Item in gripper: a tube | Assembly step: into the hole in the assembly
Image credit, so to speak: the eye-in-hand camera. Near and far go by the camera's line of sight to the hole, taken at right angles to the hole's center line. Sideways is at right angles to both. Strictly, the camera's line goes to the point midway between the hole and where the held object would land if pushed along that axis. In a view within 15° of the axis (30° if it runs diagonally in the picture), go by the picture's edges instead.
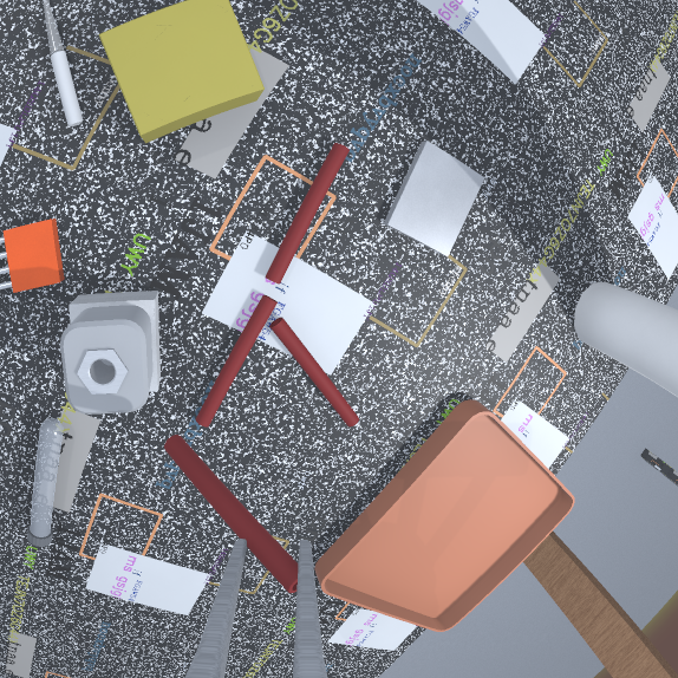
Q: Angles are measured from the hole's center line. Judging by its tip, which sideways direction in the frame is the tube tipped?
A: Left

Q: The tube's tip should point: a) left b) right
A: b

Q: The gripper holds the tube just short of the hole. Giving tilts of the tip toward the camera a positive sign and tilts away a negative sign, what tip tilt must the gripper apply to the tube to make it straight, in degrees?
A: -3°

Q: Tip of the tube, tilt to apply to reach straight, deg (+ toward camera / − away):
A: -3°

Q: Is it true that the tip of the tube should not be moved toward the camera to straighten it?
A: Yes

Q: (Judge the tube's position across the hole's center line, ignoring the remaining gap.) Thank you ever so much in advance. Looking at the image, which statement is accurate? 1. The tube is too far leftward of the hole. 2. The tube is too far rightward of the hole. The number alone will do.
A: 2

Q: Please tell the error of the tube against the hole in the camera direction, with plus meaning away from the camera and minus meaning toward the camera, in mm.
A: +15.4 mm
